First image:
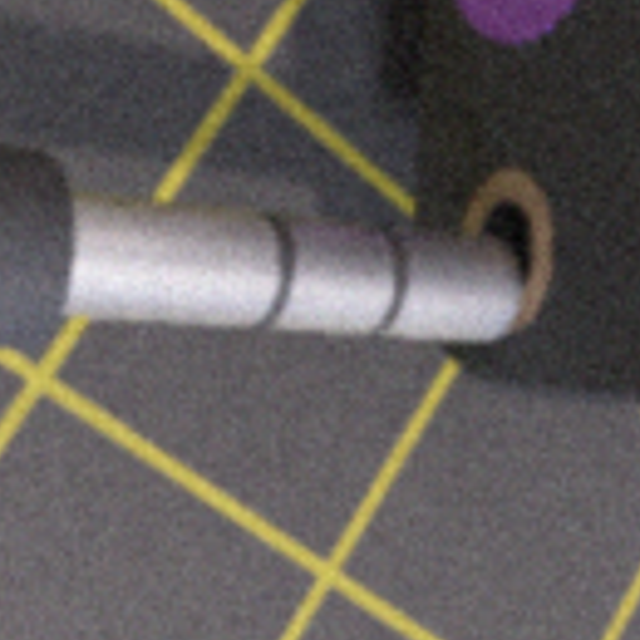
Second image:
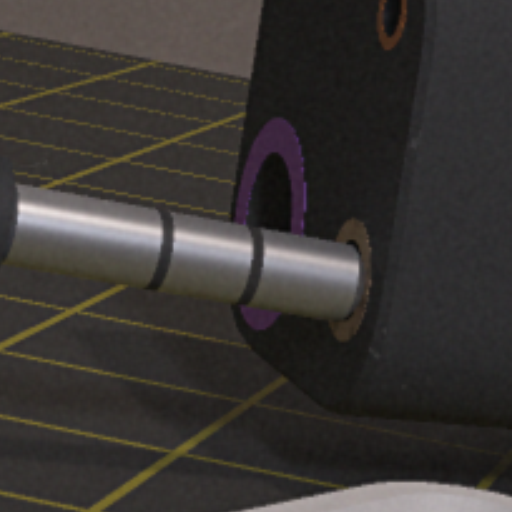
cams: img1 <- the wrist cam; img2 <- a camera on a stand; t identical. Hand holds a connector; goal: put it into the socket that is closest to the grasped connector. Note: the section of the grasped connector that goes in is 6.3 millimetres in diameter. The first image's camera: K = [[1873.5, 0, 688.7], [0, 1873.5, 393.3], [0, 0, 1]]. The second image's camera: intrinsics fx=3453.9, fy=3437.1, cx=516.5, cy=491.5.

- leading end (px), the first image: (498, 290)
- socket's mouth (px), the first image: (504, 251)
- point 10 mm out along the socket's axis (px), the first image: (361, 238)
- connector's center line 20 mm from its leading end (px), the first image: (207, 264)
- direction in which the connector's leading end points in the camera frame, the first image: [0.71, 0.03, 0.70]
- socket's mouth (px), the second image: (348, 280)
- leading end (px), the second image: (354, 285)
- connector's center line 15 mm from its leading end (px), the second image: (178, 254)
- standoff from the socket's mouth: 0.3 mm
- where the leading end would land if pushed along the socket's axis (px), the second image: (358, 285)
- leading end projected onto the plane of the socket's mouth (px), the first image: (502, 290)
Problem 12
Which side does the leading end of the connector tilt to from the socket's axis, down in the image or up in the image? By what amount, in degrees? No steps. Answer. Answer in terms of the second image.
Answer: 4° down
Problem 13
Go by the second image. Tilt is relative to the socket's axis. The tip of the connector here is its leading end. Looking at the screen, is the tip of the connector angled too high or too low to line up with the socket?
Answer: Too low
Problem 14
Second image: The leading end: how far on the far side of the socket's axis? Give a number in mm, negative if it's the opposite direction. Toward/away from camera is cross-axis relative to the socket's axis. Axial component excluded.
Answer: -2.3
